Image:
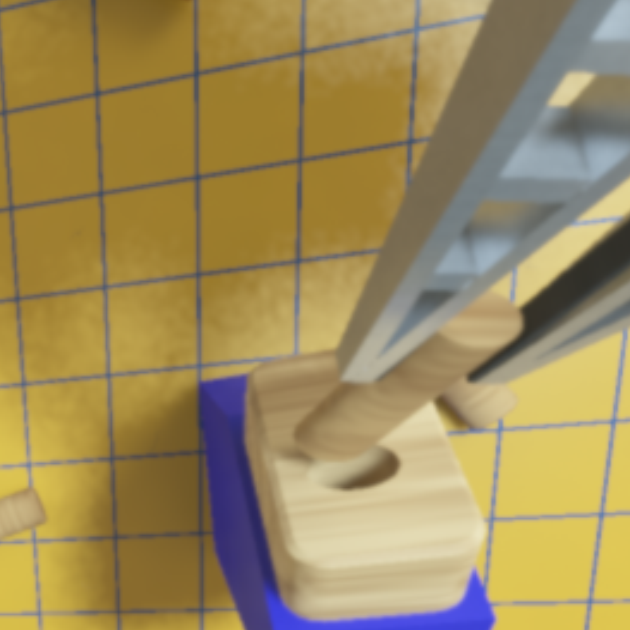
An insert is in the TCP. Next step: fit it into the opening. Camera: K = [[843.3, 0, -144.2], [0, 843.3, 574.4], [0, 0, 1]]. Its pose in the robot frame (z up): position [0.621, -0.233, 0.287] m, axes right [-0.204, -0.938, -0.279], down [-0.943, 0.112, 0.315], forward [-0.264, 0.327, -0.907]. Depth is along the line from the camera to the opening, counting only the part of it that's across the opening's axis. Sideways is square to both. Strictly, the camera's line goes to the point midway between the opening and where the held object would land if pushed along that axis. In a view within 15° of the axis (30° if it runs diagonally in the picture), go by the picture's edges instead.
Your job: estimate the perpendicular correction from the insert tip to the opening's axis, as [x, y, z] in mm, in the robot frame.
[-1.5, -3.8, 2.1]

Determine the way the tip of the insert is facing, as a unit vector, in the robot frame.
[-0.54, 0.36, -0.76]

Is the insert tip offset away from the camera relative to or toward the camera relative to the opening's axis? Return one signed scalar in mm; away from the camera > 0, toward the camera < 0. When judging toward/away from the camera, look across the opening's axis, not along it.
1.4

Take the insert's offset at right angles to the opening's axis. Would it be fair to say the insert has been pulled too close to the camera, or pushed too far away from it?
pushed

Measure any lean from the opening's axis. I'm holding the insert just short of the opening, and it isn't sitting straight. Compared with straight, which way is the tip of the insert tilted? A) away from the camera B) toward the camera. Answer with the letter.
A

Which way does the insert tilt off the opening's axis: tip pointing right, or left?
left

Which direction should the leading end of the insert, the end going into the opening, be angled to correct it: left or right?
right
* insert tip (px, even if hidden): x=328, y=440
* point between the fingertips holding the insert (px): x=419, y=368
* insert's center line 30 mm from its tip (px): x=439, y=345
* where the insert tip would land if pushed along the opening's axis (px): x=325, y=459
